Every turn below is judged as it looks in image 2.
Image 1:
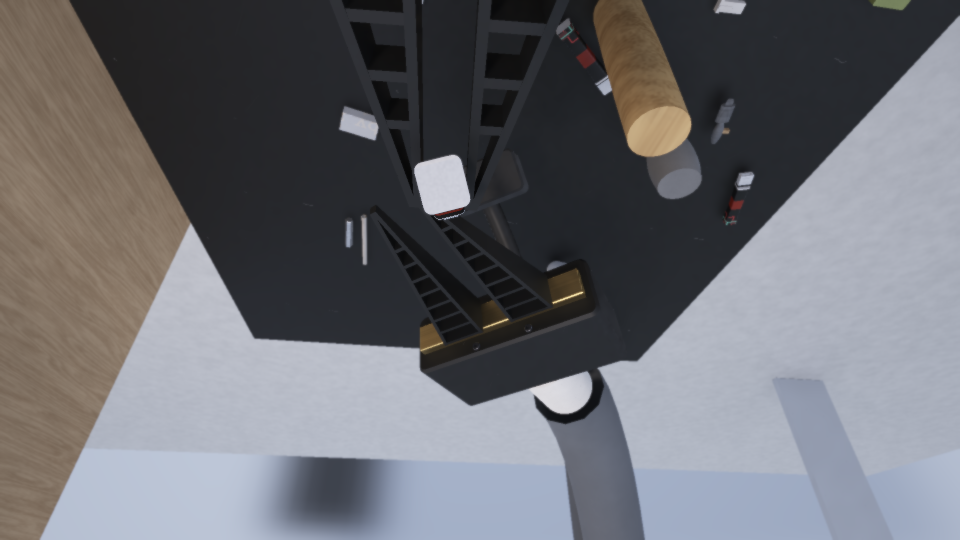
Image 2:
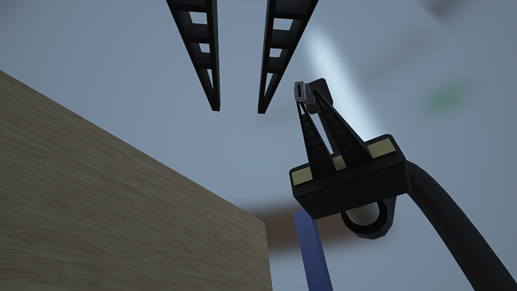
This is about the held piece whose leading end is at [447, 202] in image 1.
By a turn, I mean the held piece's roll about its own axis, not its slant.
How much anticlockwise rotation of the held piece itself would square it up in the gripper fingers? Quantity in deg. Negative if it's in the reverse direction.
17
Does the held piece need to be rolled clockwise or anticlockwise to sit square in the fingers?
anticlockwise
